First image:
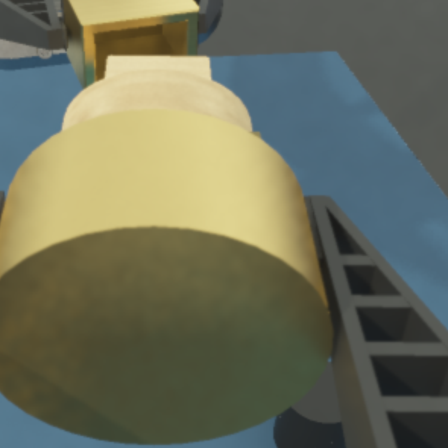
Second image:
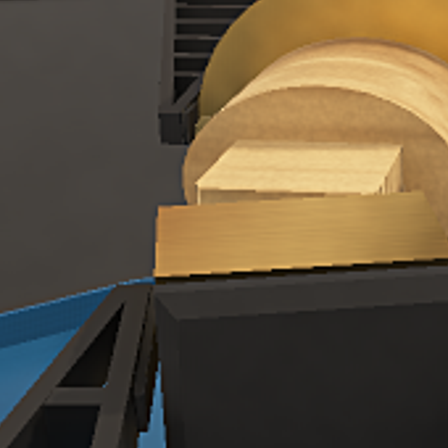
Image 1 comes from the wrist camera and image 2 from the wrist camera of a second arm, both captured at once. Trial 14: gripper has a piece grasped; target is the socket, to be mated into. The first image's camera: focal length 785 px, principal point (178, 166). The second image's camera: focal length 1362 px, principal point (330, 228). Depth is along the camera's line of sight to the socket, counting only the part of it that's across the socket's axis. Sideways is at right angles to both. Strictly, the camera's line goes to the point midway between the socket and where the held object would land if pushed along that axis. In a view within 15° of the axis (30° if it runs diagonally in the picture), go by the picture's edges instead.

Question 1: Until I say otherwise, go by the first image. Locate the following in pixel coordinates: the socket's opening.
(142, 52)
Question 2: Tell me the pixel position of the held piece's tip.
(158, 79)
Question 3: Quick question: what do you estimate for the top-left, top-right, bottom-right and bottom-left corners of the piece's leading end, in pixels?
(110, 55), (206, 56), (203, 102), (112, 101)
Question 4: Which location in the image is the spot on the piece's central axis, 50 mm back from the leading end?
(155, 247)
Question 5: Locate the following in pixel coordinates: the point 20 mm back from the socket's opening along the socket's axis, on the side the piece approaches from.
(171, 99)
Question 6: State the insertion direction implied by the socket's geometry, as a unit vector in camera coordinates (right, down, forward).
[-0.32, -0.57, 0.76]
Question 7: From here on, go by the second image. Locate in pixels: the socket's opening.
(294, 278)
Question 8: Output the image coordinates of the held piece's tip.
(286, 238)
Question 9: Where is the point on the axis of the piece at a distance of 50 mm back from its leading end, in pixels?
(369, 116)
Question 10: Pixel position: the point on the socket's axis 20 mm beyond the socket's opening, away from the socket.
(280, 213)
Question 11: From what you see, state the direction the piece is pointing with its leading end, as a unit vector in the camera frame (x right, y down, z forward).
[-0.20, 0.34, -0.92]
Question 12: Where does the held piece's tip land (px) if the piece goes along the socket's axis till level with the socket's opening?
(294, 279)
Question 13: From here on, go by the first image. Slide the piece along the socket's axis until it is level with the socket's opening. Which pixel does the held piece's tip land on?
(141, 52)
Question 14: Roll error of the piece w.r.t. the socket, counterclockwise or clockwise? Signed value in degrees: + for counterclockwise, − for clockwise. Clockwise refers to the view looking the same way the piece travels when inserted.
0
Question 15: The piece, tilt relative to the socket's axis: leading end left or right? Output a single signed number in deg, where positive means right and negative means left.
16
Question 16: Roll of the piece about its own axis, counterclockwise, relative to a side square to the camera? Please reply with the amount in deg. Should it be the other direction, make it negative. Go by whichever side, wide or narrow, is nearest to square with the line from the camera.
0
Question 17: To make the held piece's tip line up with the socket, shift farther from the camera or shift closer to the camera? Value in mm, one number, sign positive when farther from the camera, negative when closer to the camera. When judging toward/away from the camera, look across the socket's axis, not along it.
0.0
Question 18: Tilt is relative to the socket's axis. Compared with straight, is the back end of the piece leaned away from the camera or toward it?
Toward the camera
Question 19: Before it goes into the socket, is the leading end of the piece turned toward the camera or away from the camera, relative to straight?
away
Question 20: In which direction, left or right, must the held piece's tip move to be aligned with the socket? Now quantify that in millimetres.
0.0 mm
